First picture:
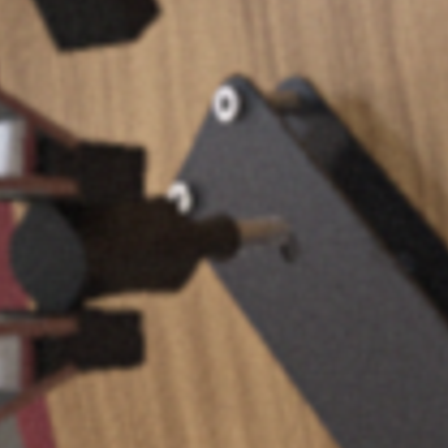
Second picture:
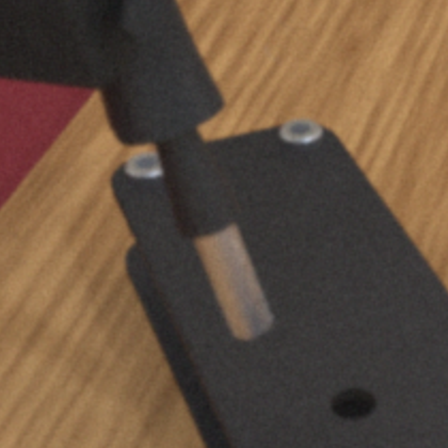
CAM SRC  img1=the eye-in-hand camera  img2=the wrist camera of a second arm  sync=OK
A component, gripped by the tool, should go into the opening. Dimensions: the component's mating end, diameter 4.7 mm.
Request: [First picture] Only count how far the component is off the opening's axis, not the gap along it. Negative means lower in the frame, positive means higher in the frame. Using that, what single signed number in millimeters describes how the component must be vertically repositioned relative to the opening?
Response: -3 mm

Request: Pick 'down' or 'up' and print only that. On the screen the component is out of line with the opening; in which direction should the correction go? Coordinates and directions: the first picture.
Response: down

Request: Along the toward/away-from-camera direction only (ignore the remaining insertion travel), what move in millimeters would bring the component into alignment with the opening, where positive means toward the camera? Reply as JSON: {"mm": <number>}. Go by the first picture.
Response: {"mm": -10}

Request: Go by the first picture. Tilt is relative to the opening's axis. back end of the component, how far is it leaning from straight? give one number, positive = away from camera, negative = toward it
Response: -15°
